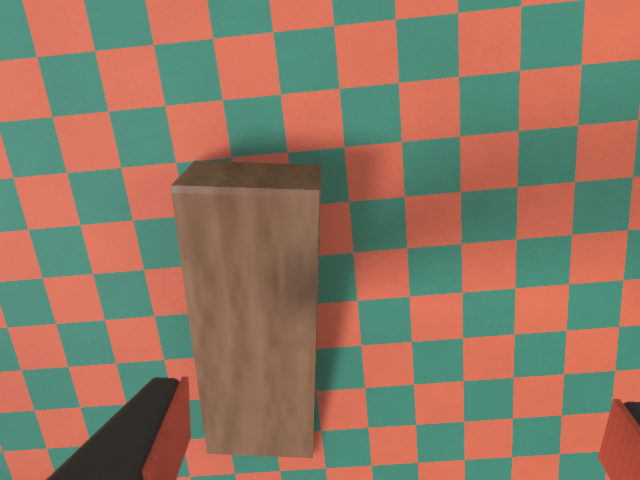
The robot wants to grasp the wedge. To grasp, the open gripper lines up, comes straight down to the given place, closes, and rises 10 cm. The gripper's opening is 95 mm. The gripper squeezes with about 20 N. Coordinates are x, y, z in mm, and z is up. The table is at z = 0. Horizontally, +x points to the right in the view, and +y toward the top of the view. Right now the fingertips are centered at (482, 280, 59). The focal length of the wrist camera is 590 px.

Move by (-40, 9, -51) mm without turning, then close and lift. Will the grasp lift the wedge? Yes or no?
Yes
